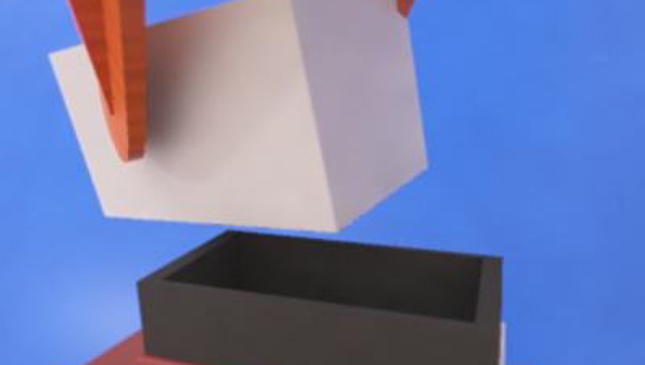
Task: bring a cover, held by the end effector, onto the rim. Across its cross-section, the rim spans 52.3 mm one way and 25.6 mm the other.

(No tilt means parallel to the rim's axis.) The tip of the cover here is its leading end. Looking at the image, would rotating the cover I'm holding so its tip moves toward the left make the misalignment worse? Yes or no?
No
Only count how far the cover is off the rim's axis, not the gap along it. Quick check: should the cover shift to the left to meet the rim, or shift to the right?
It should shift to the right.
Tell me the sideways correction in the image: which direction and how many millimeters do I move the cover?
Right, 11.6 mm
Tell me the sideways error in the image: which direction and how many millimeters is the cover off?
Left, 11.6 mm
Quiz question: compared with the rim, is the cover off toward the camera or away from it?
Away from it
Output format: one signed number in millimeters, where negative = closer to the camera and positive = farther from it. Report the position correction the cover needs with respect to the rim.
-19.3
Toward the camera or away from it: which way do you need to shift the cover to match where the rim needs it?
Toward
